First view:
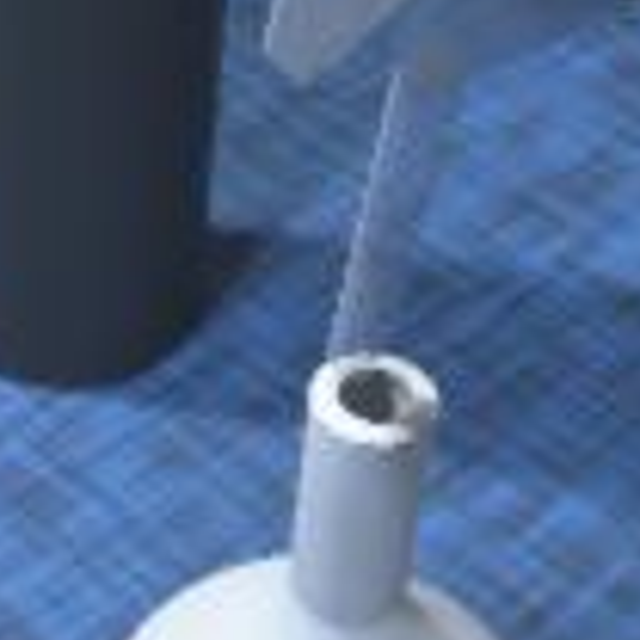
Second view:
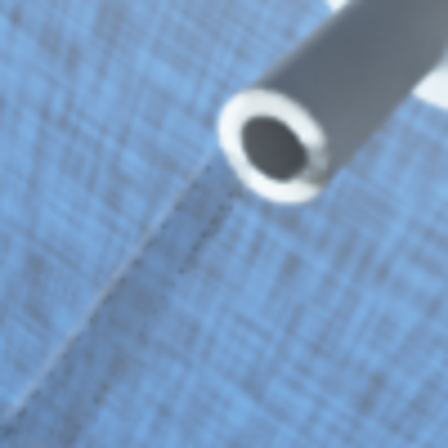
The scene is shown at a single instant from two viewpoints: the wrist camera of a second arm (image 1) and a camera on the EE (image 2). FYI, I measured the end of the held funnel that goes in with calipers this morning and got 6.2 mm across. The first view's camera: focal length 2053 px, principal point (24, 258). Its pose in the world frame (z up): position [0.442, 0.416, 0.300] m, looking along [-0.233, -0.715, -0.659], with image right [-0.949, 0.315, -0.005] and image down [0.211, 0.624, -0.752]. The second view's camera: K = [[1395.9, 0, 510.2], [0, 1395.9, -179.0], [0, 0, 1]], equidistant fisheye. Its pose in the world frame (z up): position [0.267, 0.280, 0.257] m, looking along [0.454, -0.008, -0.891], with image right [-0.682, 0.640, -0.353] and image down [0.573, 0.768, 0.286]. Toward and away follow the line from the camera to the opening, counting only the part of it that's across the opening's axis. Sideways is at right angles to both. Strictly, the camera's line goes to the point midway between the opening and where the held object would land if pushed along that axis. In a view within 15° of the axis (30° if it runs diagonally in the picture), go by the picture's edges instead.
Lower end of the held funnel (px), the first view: (352, 359)
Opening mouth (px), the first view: (375, 395)
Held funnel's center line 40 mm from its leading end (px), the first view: (435, 62)
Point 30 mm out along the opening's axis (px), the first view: (411, 160)
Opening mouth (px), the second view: (273, 149)
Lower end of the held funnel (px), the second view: (228, 169)
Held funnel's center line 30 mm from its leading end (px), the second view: (84, 372)
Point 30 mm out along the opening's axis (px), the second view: (100, 314)
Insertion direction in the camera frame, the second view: [0.35, -0.29, 0.89]
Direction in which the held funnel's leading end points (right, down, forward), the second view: [0.25, -0.38, 0.89]
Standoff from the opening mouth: 4 mm
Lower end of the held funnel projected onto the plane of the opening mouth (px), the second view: (250, 148)
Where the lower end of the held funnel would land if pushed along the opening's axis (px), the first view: (347, 391)
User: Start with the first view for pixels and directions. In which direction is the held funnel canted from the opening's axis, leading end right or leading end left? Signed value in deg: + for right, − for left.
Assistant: -5
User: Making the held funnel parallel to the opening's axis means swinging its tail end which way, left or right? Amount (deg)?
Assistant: Left, 5 degrees
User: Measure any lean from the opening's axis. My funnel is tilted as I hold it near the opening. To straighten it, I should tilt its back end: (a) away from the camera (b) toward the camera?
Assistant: a
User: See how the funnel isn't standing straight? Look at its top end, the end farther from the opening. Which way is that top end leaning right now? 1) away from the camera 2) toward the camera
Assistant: 2
